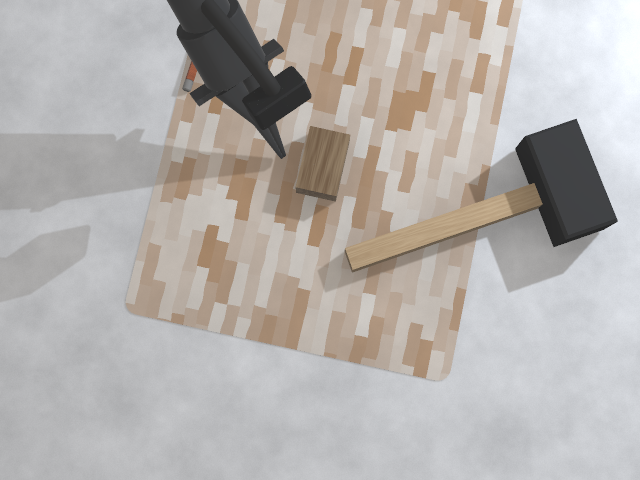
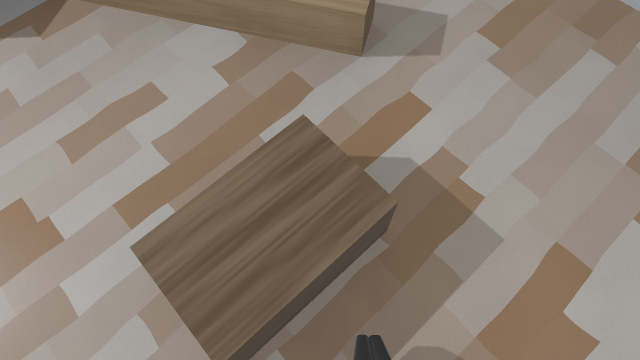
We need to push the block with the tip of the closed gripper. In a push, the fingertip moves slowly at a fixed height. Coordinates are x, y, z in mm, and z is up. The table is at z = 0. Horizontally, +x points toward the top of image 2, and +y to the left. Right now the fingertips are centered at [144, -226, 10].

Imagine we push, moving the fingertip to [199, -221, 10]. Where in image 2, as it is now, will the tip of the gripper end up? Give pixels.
[344, 166]

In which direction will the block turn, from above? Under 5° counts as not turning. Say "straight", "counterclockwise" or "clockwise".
counterclockwise
